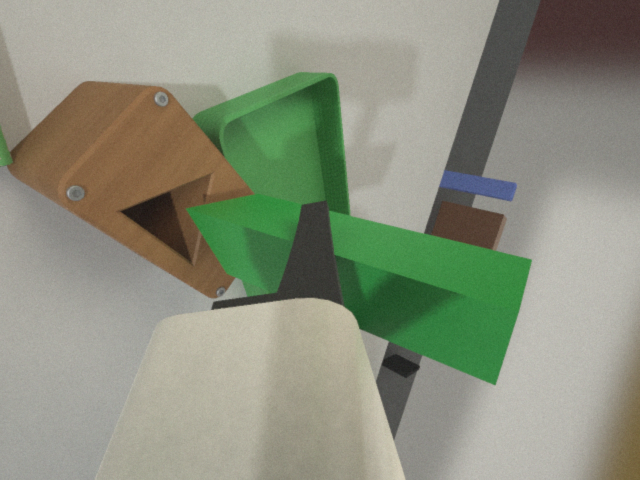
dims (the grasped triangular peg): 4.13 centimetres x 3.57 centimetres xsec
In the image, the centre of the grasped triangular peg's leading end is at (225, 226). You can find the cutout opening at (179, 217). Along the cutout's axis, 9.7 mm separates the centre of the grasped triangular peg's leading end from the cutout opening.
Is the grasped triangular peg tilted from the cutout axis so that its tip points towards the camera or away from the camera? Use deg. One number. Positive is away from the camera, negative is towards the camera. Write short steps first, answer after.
Tip at (225, 226)
50 mm back along its center line: (317, 255)
If it were straight, that would be at (311, 260)
The difference has a component of 3.9 px away from the camera
At about 1.45 px/mm, that's 3.9 / 1.45 = 2.7 mm
Its rear end leans asin(2.7 / 50) = 3° that way, so its tip points towards the camera
Answer: -3

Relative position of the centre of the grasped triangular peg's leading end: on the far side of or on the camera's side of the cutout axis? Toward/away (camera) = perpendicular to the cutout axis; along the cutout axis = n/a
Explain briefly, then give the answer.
Tip at (225, 226), cutout at (179, 217)
Gap along the axis ≈ 9.7 mm
Pushed straight in, it lands at (212, 220)
Its miss has a component of 31.7 px away from the camera
Scale that way ≈ 1.88 px/mm
Offset = 31.7 / 1.88 = 16.9 mm
Answer: far side

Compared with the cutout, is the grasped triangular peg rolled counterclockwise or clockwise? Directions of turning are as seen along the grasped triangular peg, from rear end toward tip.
clockwise

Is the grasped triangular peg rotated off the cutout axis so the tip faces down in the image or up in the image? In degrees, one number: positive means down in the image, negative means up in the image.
3

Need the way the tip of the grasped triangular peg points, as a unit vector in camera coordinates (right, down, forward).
[-0.83, -0.24, 0.50]
